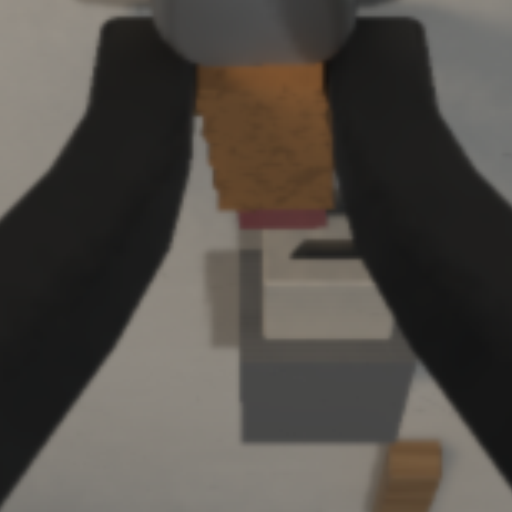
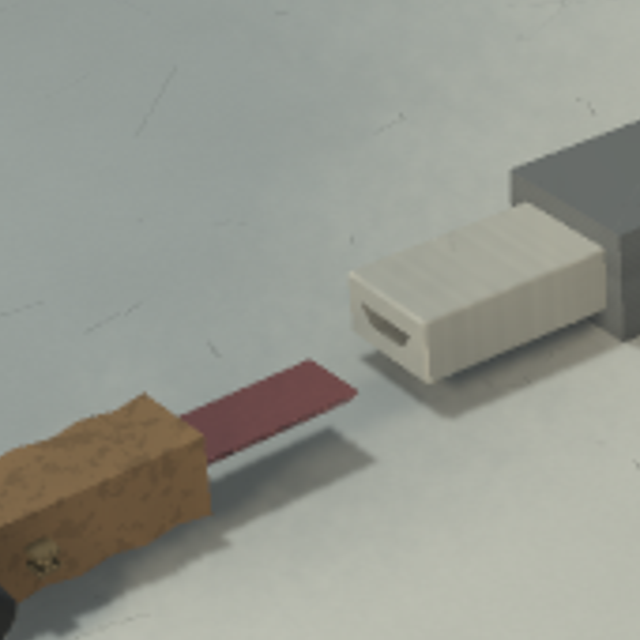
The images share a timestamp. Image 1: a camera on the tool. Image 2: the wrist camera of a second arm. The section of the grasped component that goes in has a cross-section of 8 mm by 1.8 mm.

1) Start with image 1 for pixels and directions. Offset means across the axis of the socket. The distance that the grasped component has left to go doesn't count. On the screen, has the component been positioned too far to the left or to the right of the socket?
It has been positioned too far to the left.
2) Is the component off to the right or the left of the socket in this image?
The left
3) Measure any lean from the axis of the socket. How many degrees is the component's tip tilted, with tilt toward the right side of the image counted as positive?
2.6°
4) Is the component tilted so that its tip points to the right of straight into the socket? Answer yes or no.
yes
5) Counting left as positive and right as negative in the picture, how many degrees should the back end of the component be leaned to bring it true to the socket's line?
-2.6°
